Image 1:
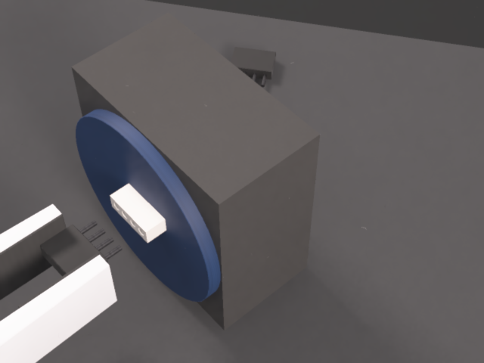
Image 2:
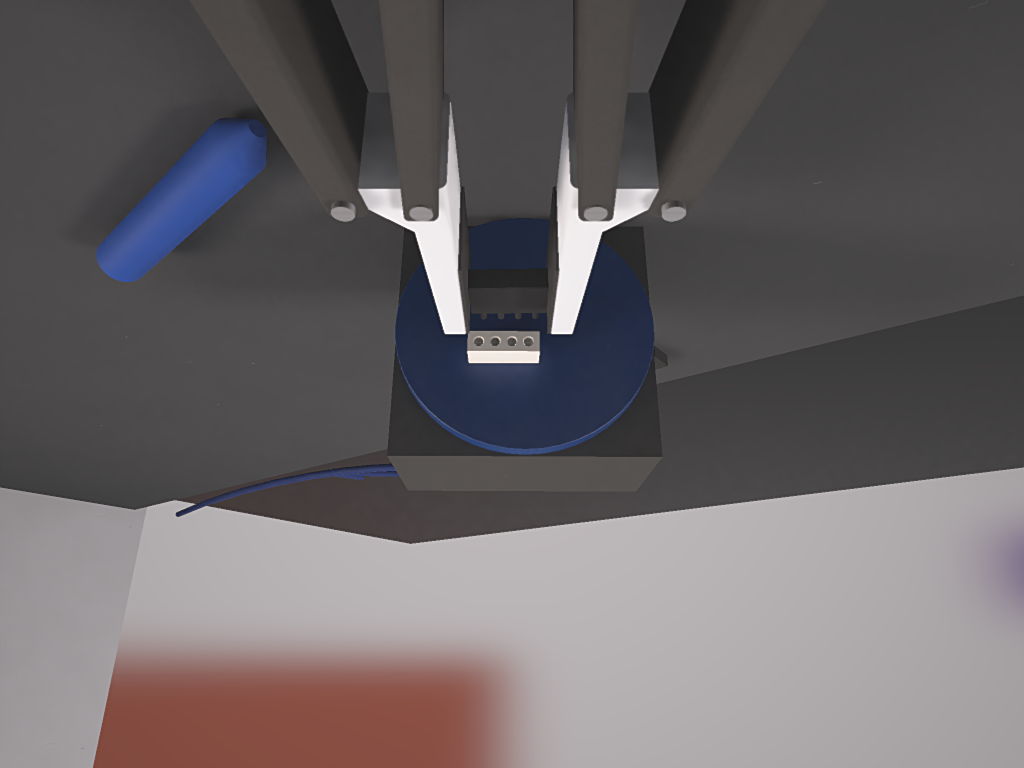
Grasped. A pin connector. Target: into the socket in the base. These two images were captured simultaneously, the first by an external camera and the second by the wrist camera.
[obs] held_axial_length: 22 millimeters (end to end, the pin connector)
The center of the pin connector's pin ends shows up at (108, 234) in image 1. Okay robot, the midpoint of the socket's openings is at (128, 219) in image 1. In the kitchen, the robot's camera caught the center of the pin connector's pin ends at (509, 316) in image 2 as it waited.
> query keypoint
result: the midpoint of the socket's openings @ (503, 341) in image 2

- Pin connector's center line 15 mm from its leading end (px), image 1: (74, 257)
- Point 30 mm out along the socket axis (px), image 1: (60, 264)
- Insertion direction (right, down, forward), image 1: [0.76, -0.52, 0.40]
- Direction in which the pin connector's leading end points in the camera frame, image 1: [0.74, -0.51, 0.44]
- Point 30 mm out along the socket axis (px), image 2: (502, 290)
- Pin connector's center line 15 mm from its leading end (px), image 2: (508, 291)
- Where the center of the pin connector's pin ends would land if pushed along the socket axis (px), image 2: (509, 329)
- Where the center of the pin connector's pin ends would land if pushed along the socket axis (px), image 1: (126, 222)
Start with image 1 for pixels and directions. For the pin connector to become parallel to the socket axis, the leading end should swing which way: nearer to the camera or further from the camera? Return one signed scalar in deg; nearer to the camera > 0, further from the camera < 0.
2.6
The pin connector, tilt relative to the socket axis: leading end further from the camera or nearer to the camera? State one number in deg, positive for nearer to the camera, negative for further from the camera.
-2.6
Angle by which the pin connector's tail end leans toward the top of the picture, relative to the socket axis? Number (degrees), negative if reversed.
0.1
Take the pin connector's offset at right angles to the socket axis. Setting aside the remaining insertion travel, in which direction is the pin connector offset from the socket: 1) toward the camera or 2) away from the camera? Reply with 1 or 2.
2
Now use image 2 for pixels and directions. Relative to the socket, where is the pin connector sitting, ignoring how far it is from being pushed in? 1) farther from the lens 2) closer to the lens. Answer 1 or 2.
1
